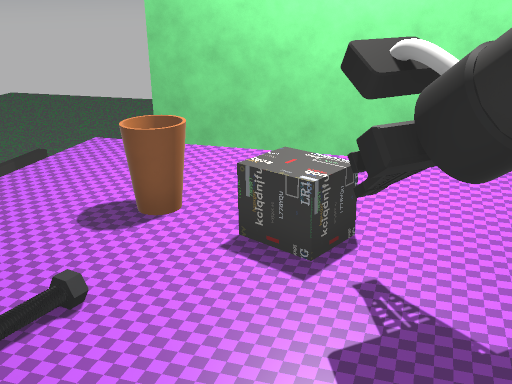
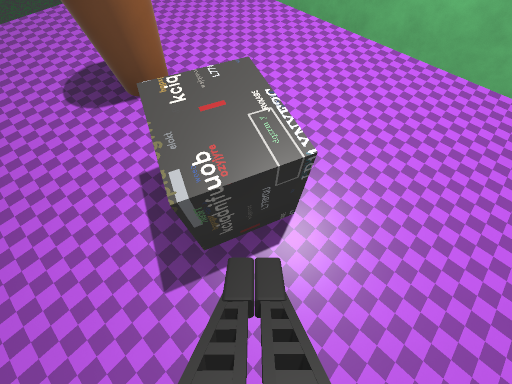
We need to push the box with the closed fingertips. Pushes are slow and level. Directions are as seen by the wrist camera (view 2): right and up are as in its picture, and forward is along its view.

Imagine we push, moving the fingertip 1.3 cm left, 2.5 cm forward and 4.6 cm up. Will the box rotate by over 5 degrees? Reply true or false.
false

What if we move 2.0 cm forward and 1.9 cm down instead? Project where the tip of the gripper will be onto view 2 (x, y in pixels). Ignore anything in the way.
[254, 291]

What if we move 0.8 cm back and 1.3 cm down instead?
[254, 311]

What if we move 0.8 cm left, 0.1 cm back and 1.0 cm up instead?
[234, 243]

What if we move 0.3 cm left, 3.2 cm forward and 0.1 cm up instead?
[248, 245]

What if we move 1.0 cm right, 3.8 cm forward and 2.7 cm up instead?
[272, 196]

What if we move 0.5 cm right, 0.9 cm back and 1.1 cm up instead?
[268, 244]

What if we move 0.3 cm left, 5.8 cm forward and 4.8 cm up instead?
[250, 164]

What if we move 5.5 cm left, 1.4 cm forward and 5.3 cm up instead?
[135, 141]
